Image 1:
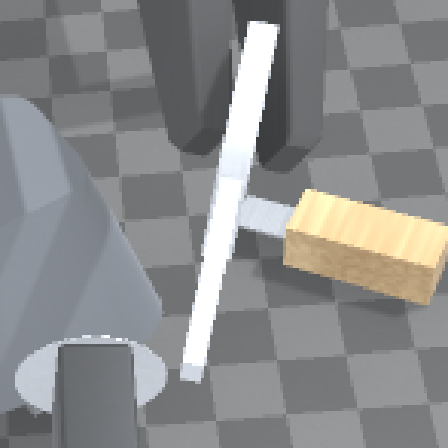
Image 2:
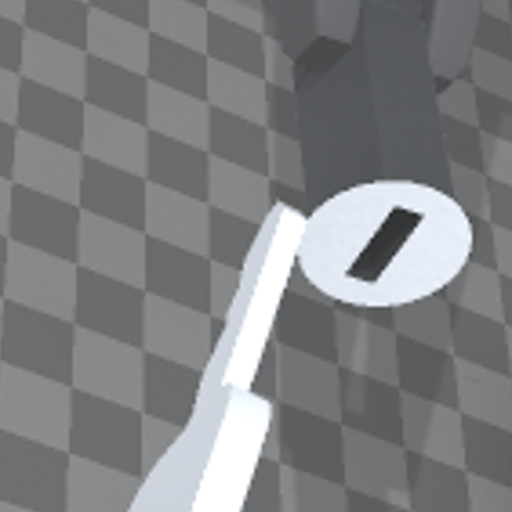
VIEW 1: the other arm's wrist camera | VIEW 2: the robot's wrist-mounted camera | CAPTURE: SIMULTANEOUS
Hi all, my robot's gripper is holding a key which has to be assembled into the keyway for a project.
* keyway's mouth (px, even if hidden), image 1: (90, 379)
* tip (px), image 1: (191, 372)
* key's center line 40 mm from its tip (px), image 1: (248, 100)
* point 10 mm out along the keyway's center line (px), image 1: (86, 287)
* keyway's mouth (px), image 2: (384, 245)
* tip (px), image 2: (283, 214)
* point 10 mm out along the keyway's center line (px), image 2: (396, 334)
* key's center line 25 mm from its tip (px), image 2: (197, 457)
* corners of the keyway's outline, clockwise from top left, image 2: (394, 205), (425, 215), (373, 284), (344, 274)
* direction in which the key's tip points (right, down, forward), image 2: [0.34, -0.72, 0.61]
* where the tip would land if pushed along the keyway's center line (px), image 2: (283, 209)
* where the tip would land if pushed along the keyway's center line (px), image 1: (192, 377)
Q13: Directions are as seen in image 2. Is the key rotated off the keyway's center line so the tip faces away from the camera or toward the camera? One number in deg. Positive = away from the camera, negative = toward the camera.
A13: -1
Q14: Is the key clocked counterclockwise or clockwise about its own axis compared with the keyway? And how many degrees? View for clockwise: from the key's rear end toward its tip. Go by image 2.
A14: counterclockwise, 1 degree
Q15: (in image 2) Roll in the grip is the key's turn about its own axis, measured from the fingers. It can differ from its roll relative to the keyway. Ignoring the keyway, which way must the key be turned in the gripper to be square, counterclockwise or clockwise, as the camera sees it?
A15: It must be turned counterclockwise in the gripper.
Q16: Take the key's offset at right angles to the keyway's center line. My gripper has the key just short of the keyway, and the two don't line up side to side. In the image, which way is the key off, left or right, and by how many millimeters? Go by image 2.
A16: Left, 7.4 mm
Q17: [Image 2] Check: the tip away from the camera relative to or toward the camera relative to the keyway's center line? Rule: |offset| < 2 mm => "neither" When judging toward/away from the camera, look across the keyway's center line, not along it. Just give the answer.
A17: toward
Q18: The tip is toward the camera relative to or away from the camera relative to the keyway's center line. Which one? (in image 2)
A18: toward
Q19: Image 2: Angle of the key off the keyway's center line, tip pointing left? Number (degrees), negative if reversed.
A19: -17
